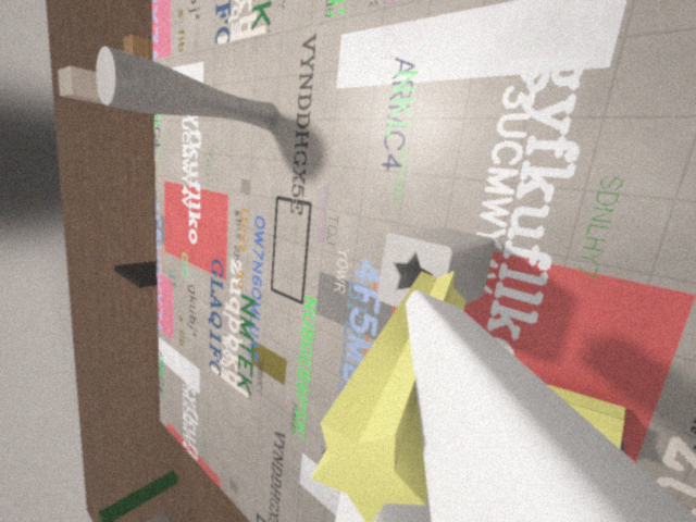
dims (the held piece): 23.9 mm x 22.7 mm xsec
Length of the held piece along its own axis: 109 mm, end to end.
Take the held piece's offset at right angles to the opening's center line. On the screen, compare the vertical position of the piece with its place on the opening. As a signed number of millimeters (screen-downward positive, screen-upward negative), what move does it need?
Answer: -12 mm
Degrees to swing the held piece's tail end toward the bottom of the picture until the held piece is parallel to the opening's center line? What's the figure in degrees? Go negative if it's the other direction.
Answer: -13
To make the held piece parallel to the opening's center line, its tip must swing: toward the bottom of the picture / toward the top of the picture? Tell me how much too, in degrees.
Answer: Down, 13°
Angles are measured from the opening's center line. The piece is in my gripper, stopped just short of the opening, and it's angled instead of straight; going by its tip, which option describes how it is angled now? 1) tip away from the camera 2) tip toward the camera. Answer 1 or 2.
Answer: 1
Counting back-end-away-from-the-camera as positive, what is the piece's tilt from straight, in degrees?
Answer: -14 degrees
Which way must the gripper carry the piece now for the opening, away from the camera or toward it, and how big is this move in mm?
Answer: Away from the camera, 19 mm.
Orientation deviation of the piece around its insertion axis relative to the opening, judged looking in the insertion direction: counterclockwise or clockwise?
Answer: clockwise
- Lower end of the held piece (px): (438,292)
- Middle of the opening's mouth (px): (411,276)
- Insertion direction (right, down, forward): [0.63, -0.11, 0.77]
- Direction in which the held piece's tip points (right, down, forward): [0.36, -0.24, 0.90]
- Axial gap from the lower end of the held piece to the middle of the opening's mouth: 14 mm
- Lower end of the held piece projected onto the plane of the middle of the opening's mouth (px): (450,287)
